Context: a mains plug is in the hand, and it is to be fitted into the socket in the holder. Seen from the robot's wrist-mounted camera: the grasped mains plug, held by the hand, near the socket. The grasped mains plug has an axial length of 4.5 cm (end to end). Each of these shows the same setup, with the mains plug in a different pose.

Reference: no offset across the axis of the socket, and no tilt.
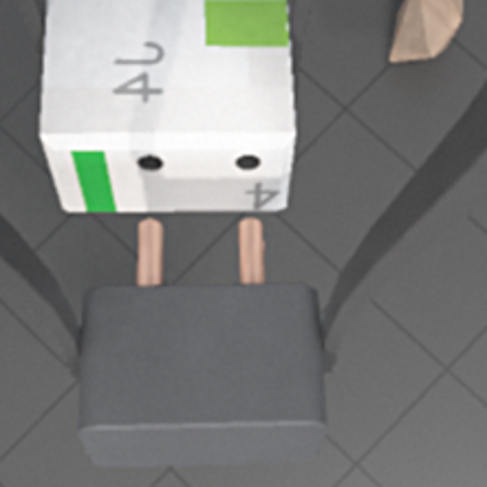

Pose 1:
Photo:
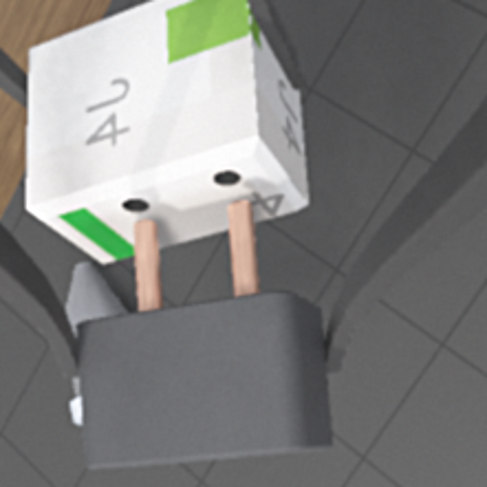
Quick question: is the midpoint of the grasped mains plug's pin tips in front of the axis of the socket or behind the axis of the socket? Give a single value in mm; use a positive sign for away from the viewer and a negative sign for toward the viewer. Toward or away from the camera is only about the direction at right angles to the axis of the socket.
-0.5

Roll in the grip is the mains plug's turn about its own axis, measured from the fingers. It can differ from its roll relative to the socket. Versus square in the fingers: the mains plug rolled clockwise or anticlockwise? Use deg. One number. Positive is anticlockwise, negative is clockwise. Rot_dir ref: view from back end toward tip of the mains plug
23

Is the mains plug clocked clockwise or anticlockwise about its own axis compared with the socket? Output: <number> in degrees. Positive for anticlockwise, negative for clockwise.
-2
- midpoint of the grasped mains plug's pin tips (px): (191, 213)
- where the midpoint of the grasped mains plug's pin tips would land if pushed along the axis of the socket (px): (190, 190)
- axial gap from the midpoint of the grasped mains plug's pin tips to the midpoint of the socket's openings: 4.7 mm

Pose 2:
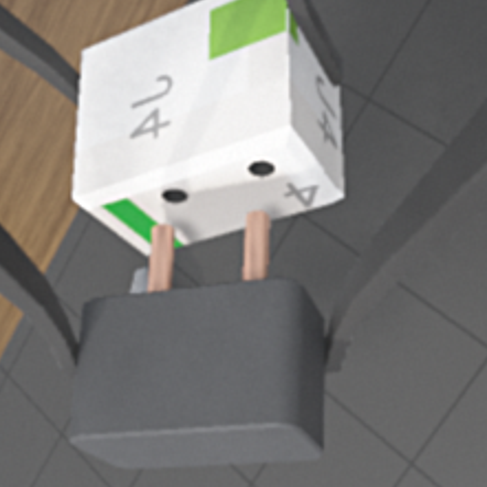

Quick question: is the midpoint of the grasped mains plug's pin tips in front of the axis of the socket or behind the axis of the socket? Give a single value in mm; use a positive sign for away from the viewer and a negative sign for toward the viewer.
1.7

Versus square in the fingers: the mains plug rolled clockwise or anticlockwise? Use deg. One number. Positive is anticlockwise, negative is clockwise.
21

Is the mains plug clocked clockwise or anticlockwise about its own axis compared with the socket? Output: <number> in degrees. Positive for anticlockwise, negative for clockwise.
-10
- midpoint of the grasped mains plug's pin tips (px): (210, 221)
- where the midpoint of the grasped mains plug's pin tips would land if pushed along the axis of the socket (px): (210, 187)
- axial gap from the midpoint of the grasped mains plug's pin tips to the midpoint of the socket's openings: 7.4 mm

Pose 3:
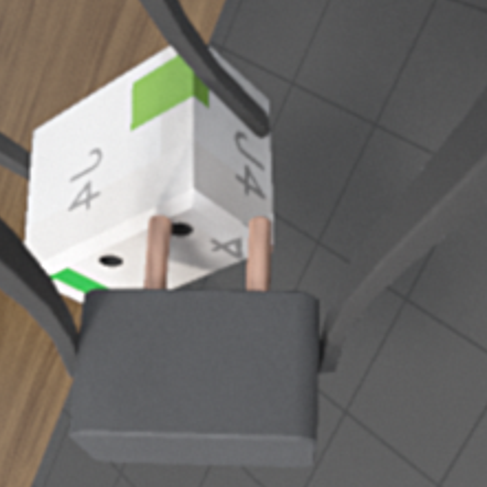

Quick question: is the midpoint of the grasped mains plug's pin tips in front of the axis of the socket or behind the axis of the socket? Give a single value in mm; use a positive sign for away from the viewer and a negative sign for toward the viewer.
-11.6

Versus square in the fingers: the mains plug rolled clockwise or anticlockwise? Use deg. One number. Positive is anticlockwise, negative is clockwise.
4

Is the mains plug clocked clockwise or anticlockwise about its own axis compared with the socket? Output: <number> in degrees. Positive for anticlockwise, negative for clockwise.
-35
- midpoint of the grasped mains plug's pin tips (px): (210, 219)
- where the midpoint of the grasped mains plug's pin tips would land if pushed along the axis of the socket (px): (210, 215)
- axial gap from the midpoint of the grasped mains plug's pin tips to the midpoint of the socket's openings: 0.9 mm

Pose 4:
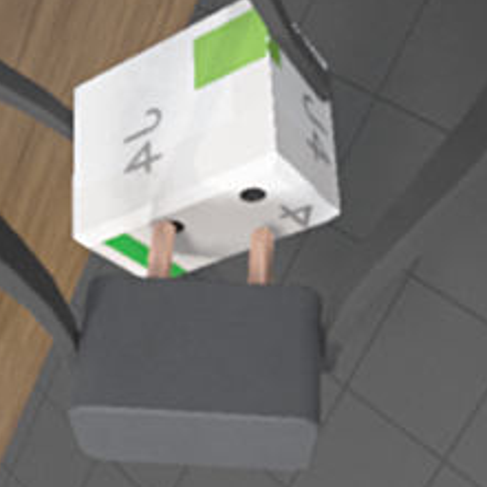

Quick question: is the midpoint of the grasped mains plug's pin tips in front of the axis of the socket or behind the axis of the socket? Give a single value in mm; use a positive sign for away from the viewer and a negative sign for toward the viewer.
2.3

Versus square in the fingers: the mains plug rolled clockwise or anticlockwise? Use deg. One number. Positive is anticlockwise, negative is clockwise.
0

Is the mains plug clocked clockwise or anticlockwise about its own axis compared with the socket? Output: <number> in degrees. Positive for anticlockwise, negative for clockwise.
-34
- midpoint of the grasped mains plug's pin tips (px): (213, 229)
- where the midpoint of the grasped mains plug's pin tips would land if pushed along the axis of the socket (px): (213, 217)
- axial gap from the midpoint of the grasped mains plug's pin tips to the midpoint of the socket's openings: 2.6 mm
